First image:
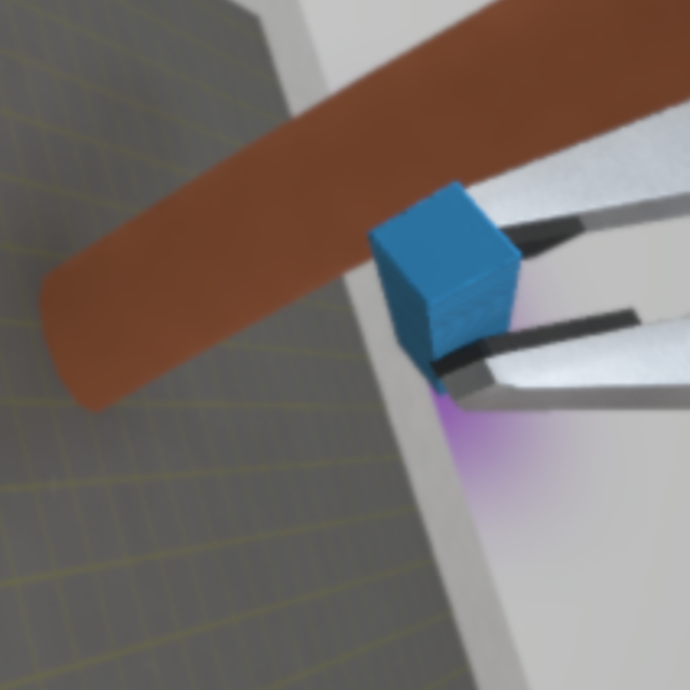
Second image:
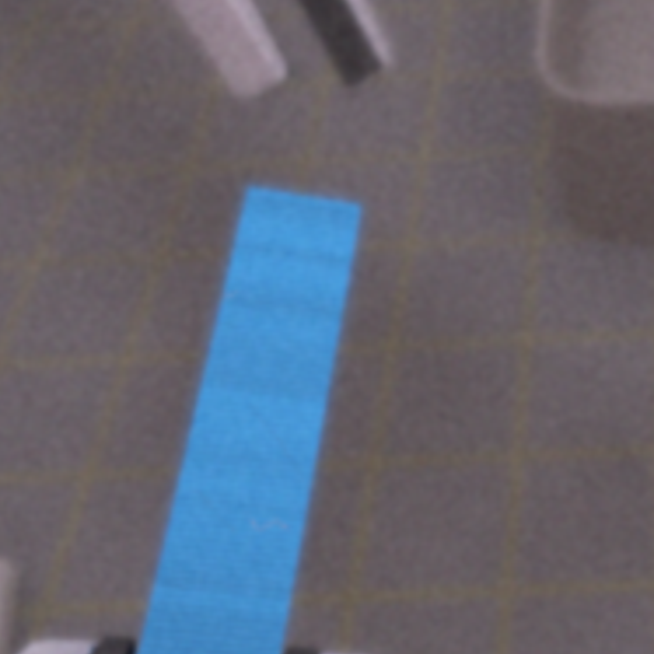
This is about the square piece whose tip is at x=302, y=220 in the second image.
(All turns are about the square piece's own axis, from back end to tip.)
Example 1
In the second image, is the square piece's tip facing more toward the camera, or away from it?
Away

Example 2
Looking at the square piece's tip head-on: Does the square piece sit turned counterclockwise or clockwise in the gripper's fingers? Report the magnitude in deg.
Counterclockwise, 10°
